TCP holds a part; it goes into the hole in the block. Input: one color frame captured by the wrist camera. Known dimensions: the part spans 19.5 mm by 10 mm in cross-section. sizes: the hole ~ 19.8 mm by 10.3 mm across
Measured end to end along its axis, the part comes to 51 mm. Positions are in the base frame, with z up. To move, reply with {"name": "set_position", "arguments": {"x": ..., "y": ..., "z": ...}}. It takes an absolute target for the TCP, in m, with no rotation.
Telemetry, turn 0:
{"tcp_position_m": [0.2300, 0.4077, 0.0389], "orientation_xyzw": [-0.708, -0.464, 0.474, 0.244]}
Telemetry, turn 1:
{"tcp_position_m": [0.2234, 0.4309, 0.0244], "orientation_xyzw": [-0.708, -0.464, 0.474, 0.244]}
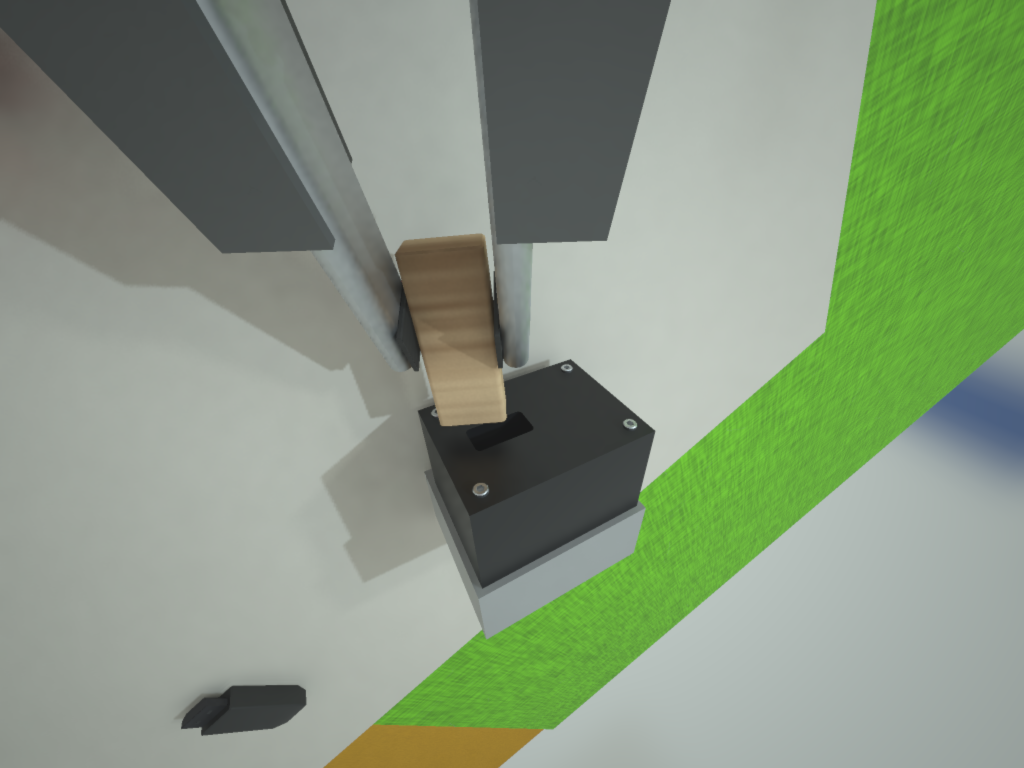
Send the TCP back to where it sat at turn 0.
{"name": "set_position", "arguments": {"x": 0.2300, "y": 0.4077, "z": 0.0389}}

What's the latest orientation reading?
[-0.708, -0.464, 0.474, 0.244]
